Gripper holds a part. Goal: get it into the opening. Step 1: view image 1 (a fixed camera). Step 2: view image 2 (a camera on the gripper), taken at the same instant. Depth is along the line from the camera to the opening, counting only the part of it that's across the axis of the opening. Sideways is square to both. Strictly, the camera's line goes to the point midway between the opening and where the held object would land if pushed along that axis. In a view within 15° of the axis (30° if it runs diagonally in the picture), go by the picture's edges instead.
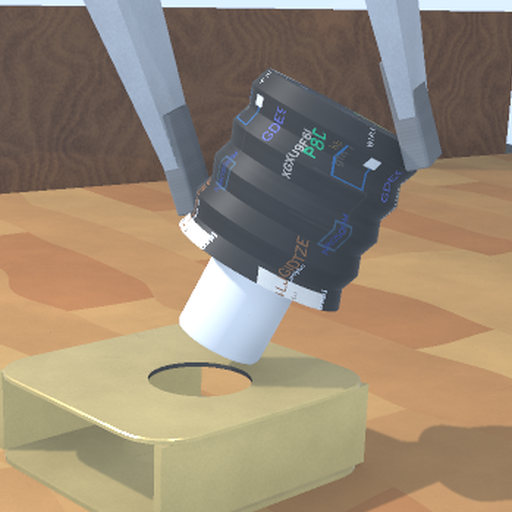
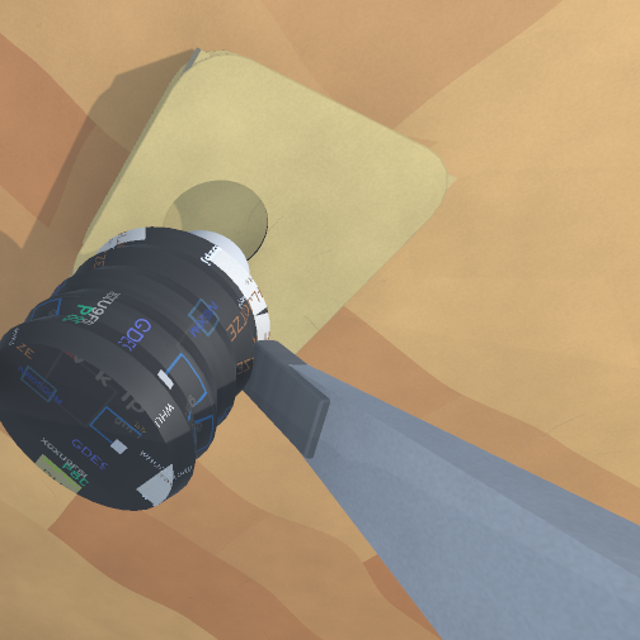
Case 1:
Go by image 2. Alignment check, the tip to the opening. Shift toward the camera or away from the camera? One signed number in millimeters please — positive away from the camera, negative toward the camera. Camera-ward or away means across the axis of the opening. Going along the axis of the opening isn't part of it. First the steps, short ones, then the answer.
Image 2: tip at (205, 268), opening at (213, 229)
Image 1: tip at (217, 341), opening at (199, 378)
Let g be the gap along the axis, d the offset away from image 2's camera, and s the offset to the right in image 2
s ≈ -4.8 mm
In image 2 it looks 11.8 mm out along the axis: 0.33 g + 0.94 d + 0.04 s = 11.8
In image 1 it looks 12.3 mm out along the axis: 0.94 g + 0.33 d + 0.02 s = 12.3
Solving: g = 9.9 mm, d = 9.3 mm
Answer: -9.3
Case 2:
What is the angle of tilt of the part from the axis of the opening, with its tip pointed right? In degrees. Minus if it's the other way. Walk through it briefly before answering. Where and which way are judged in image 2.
Tip at (205, 268)
50 mm back along its center line: (135, 352)
If it were straight, that would be at (217, 341)
The difference has a component of 84.6 px left
At about 3.87 px/mm, that's 84.6 / 3.87 = 21.9 mm
Its back end leans asin(21.9 / 50) = 26° that way, so its tip points right
Answer: 26
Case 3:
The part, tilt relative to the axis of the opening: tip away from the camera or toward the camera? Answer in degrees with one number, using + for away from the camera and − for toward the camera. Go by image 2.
-3
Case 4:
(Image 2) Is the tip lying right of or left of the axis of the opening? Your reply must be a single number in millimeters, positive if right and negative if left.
-4.8
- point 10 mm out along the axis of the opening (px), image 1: (200, 348)
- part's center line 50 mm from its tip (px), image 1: (291, 206)
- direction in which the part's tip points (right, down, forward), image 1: [-0.46, 0.85, 0.24]
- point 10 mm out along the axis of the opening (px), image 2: (215, 239)
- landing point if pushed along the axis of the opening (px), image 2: (203, 257)
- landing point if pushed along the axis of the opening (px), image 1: (216, 370)
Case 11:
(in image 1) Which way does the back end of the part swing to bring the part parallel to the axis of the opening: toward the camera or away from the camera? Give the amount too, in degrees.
toward, 1 degree
